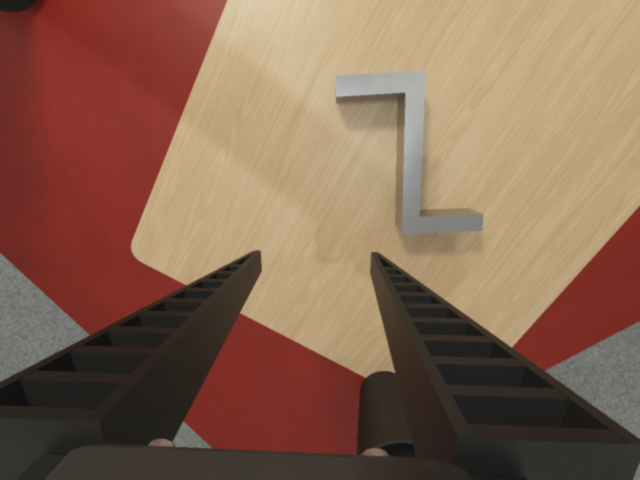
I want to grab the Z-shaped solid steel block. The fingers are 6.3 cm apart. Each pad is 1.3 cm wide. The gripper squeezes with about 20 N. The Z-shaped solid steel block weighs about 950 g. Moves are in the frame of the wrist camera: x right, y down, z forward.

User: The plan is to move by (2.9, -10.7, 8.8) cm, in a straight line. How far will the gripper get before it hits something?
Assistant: All the way

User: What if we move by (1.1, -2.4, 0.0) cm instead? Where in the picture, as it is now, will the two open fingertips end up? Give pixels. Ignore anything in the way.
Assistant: (280, 219) and (389, 220)

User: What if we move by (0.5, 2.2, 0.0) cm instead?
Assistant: (270, 298) and (380, 300)

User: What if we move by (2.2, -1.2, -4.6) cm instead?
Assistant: (292, 241) and (441, 243)

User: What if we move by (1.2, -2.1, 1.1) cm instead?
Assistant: (284, 225) and (387, 226)
